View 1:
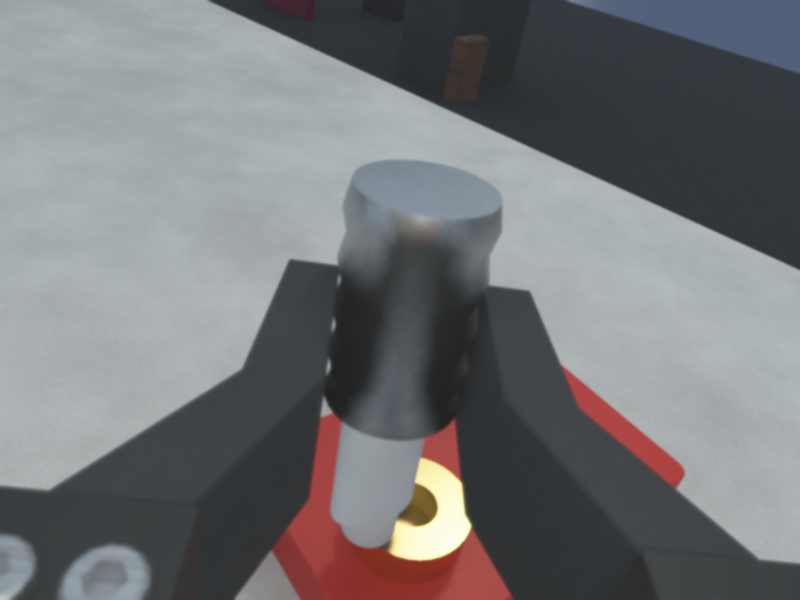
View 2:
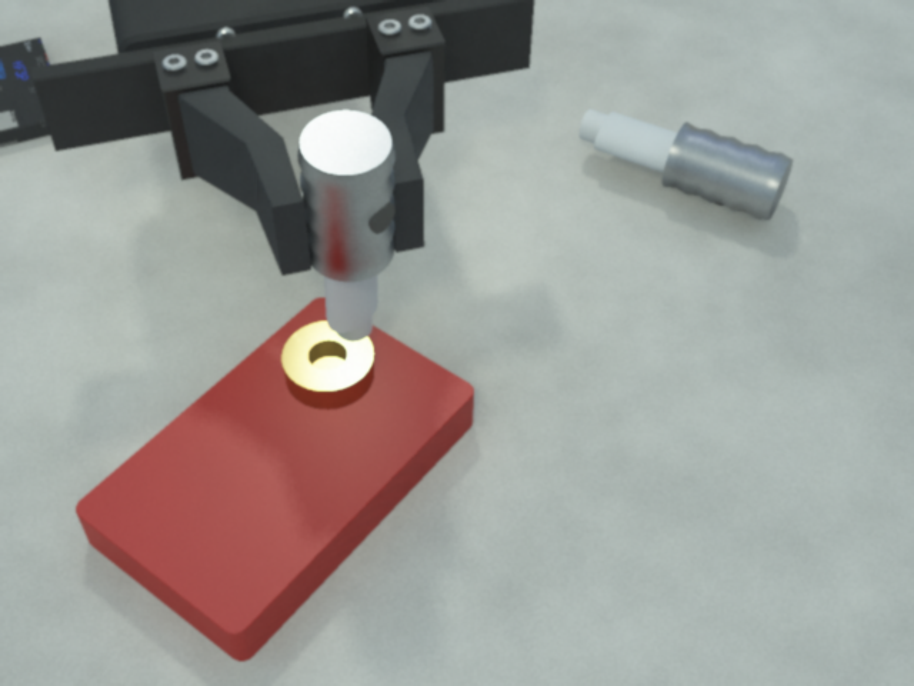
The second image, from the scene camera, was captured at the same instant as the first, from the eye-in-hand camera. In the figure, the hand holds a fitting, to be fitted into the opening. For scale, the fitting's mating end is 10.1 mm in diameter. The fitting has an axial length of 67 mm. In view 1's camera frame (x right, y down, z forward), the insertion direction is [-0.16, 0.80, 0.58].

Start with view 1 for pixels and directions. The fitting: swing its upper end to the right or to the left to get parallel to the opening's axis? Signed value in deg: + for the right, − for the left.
+2
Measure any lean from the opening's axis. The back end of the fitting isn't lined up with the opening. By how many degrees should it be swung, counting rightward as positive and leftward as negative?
+2°
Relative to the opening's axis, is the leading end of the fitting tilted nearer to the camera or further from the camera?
Nearer
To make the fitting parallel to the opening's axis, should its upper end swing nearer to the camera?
Yes
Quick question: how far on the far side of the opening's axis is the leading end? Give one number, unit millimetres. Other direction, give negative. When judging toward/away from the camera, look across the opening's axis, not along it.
-8.1
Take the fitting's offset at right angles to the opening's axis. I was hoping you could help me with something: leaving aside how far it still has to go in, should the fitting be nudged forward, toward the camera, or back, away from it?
back
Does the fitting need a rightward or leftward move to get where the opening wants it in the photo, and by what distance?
Rightward, 7.1 mm
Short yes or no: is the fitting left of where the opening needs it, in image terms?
Yes
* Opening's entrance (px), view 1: (412, 503)
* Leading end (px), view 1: (368, 525)
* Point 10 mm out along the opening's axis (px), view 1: (421, 470)
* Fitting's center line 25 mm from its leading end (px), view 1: (385, 424)
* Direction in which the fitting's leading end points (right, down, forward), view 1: [-0.14, 0.85, 0.51]
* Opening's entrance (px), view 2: (327, 354)
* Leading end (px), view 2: (353, 327)
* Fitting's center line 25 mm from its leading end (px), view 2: (350, 266)
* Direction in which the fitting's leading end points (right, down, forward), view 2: [-0.04, 0.60, 0.80]
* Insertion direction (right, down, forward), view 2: [-0.01, 0.65, 0.76]
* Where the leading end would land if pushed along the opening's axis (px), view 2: (353, 329)
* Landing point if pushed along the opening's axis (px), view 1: (367, 528)
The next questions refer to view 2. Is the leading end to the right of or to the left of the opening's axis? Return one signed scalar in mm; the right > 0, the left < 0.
+7.4
